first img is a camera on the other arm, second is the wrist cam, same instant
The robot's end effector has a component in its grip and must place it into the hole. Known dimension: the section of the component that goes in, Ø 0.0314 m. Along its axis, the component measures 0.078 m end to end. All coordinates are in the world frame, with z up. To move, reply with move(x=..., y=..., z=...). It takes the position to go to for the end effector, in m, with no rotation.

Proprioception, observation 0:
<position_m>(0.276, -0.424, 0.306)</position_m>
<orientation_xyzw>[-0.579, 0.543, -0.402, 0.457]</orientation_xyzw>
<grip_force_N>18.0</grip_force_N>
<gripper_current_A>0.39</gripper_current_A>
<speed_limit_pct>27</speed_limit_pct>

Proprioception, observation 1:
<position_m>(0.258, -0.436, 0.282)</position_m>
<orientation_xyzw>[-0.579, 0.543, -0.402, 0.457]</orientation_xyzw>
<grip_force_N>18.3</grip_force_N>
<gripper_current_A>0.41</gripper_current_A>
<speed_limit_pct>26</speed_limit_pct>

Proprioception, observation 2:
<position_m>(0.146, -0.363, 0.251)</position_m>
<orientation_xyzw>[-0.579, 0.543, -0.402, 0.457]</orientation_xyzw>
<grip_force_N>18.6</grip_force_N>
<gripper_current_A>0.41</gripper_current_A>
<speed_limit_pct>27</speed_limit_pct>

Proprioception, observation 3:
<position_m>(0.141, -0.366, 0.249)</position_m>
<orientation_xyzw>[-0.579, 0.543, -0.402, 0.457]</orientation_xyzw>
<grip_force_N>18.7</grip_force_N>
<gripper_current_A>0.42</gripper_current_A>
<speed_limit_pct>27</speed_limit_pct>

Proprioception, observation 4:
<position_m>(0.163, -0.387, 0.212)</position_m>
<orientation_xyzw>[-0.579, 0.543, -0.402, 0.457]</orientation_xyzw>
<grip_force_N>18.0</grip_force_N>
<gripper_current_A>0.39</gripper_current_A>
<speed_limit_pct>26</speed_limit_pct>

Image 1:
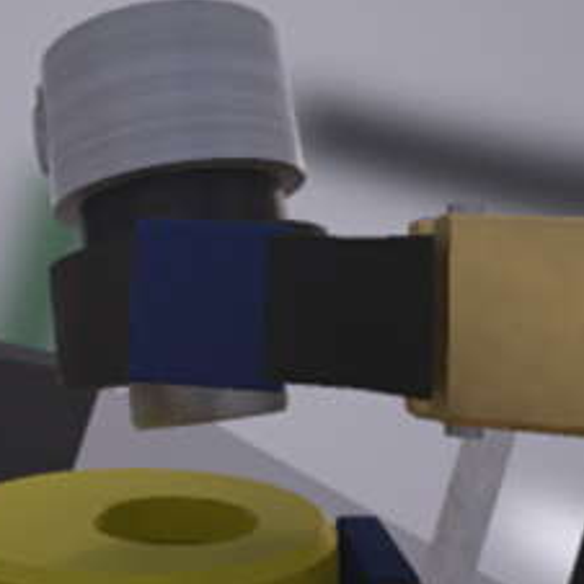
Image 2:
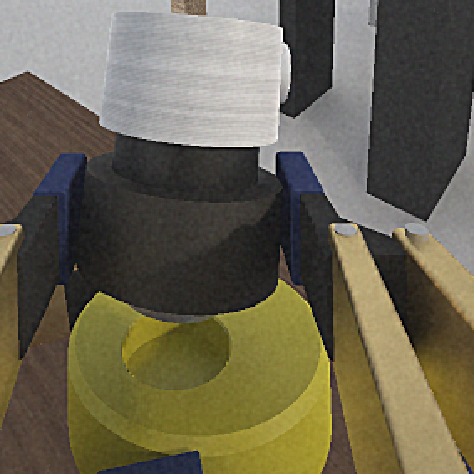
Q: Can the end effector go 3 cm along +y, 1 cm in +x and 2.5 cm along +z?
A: move(x=0.173, y=-0.357, z=0.237)

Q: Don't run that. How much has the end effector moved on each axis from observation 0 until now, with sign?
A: (-0.113, 0.037, -0.094)

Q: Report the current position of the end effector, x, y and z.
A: (0.163, -0.387, 0.212)
